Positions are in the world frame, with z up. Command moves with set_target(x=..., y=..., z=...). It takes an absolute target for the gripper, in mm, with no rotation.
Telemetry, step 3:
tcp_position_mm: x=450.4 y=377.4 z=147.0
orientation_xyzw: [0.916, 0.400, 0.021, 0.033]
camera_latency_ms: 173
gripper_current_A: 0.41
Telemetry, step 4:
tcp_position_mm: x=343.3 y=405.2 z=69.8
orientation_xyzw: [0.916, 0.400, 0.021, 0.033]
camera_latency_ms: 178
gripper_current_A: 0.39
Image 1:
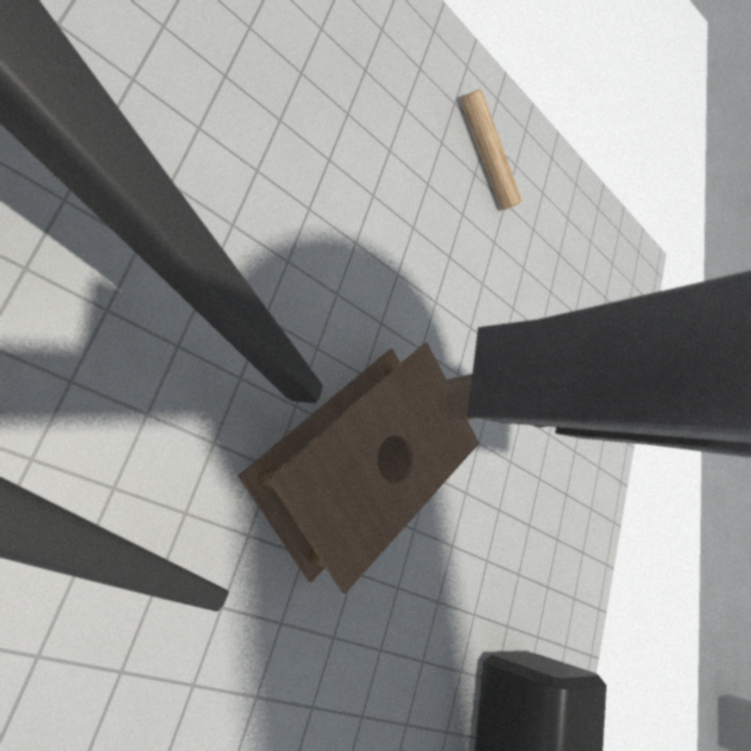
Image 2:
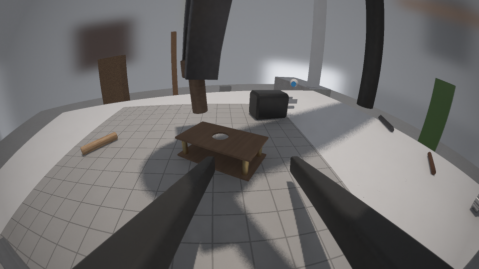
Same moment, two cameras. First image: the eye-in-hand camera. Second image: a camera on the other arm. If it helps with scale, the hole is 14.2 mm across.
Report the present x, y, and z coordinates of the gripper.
x=343.3 y=405.2 z=69.8
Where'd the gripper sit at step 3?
x=450.4 y=377.4 z=147.0
